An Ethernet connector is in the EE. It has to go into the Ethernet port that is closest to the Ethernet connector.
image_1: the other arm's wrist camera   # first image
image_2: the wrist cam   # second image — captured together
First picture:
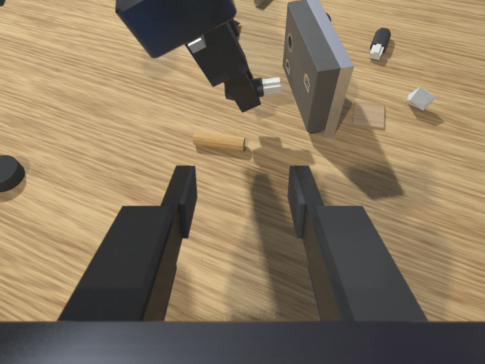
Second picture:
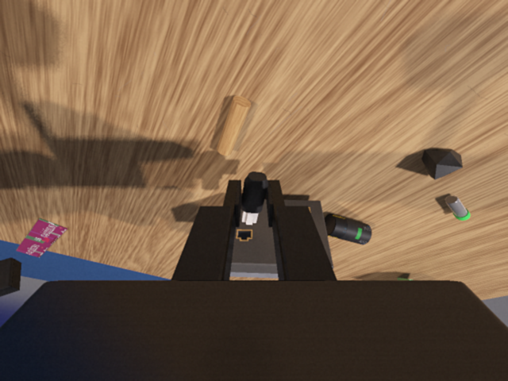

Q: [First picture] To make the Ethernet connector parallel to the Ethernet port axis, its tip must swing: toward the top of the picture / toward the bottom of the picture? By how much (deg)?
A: Up, 1 deg
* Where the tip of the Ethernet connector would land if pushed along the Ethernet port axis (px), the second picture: (249, 232)
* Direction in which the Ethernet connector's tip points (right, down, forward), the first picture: [0.99, -0.11, -0.09]
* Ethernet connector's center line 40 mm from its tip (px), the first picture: (233, 90)
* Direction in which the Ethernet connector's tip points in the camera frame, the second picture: [-0.14, 0.72, 0.68]
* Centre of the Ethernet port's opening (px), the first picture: (306, 83)
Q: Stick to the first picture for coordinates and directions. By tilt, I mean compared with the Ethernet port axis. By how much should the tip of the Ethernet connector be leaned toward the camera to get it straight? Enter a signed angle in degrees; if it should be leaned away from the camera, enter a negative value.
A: -10°
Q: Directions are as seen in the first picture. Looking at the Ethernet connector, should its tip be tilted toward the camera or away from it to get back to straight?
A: away
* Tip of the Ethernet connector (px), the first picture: (280, 84)
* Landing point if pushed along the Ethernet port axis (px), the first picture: (304, 81)
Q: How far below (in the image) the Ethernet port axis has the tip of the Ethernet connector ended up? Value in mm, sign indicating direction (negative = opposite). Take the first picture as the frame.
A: -2
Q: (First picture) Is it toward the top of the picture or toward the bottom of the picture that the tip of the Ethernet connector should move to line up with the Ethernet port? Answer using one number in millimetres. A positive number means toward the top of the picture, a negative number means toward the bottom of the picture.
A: -2
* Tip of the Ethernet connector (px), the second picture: (249, 219)
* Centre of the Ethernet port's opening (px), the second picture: (244, 234)
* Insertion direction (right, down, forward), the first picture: [0.98, -0.17, 0.07]
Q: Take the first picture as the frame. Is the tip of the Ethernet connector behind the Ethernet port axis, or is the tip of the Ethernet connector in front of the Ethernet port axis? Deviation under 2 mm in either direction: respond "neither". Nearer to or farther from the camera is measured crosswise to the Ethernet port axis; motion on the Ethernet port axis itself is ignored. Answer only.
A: Behind
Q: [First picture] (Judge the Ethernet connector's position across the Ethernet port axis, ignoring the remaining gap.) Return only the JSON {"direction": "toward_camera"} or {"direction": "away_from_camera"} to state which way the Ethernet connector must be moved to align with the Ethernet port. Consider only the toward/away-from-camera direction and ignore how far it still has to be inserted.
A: {"direction": "toward_camera"}
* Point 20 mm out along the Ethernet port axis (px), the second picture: (243, 222)
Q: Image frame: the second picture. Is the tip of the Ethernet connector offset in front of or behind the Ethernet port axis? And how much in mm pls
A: Behind, 1 mm
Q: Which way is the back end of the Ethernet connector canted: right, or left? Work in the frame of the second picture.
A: It's canted right.
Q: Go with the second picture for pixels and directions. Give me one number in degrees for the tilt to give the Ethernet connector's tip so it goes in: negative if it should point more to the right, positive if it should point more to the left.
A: -9°
